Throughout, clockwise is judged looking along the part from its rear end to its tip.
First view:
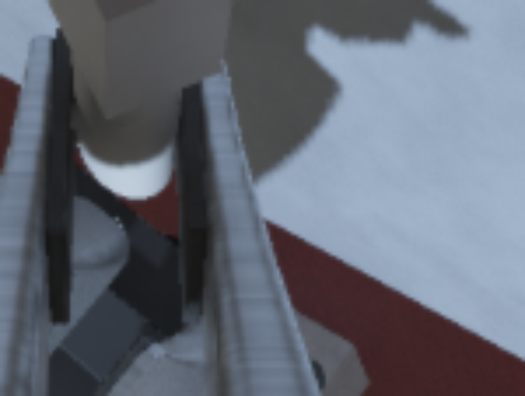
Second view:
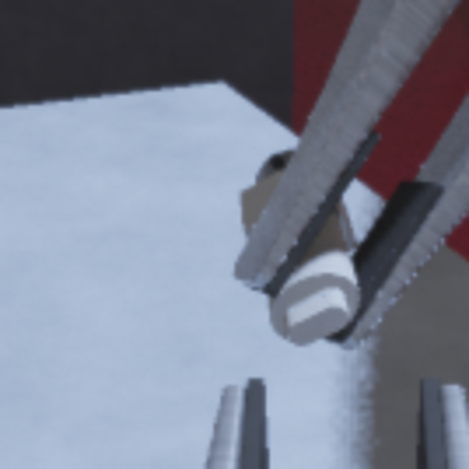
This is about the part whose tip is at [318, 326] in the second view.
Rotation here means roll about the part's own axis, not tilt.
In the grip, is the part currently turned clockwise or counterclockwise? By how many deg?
25 deg counterclockwise

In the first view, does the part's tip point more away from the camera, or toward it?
Away

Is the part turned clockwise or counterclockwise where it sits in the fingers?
Counterclockwise
